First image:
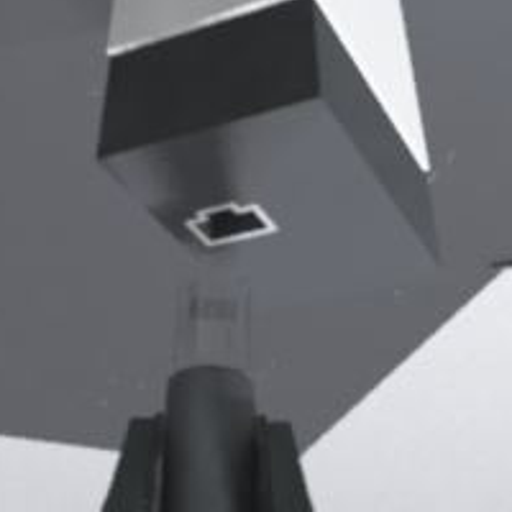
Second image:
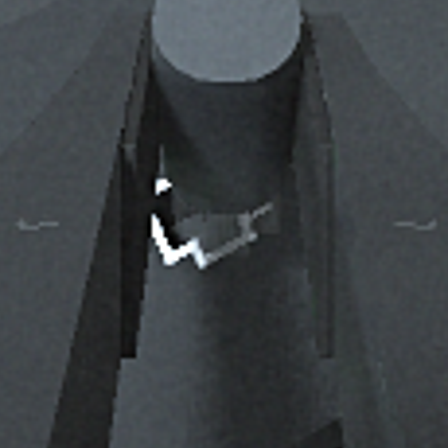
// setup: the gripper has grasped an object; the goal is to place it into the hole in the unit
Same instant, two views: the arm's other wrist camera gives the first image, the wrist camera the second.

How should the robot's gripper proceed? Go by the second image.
Turn the object 28 degrees counterclockwise, as seen from its back end. Shift the object 0.28 cm left and 0.53 cm away from the camera. Then slide it straight in.
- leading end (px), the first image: [213, 287]
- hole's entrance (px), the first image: [231, 225]
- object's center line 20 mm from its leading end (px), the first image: [210, 416]
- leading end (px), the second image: [226, 205]
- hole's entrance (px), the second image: [203, 201]
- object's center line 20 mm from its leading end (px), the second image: [226, 139]
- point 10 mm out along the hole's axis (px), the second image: [202, 172]
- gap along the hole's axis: 1.40 cm
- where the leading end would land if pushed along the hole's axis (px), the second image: [226, 244]
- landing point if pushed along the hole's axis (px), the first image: [215, 210]
